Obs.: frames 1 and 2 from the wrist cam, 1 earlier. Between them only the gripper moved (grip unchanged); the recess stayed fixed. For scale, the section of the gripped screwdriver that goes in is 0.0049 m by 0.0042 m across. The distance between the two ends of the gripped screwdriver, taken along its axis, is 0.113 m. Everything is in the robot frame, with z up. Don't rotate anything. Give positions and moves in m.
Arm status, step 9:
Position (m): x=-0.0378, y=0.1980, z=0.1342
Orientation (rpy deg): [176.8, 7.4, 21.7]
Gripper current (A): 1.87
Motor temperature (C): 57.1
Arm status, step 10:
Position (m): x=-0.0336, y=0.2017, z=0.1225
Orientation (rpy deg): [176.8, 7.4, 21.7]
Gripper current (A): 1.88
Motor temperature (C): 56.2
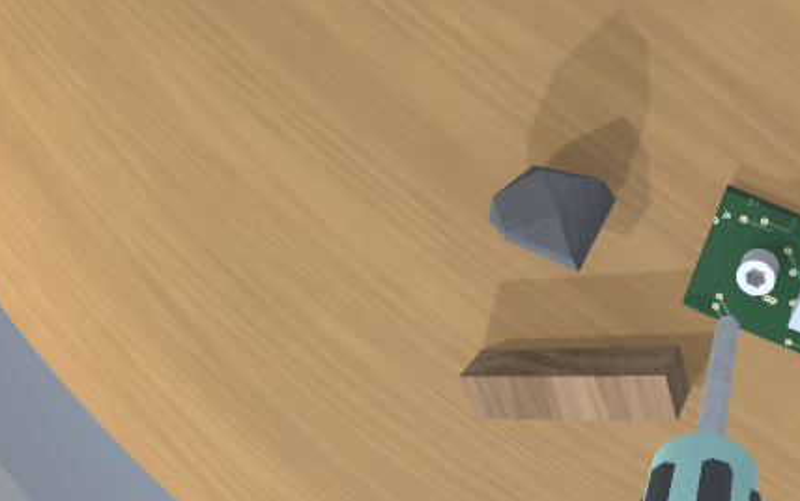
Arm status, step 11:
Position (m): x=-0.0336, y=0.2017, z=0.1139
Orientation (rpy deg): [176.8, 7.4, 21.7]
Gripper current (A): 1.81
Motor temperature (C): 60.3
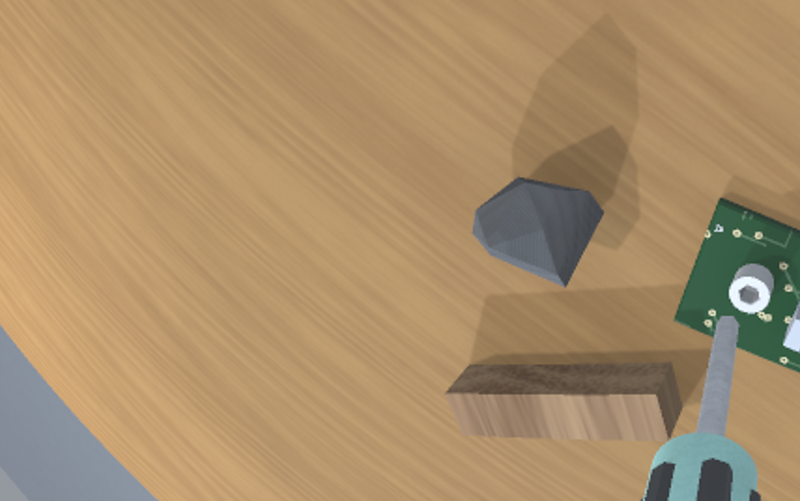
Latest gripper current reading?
1.81 A
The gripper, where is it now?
x=-0.0336, y=0.2017, z=0.1139
